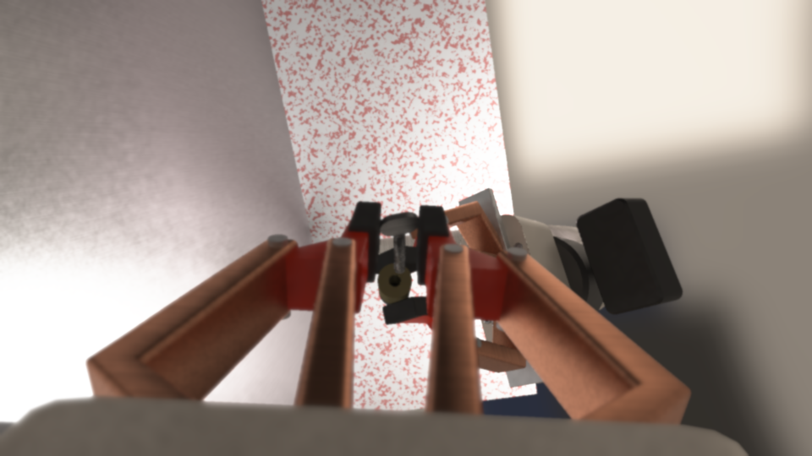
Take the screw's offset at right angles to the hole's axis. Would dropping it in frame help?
Yes
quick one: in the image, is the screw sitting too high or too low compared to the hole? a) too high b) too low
a
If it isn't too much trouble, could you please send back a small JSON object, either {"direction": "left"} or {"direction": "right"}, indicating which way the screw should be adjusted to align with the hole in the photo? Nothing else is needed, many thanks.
{"direction": "left"}
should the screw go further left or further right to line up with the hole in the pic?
further left
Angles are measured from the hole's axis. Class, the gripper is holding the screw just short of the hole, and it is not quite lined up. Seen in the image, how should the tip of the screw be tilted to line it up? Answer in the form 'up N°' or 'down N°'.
up 18°
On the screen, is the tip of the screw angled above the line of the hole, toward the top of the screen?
No
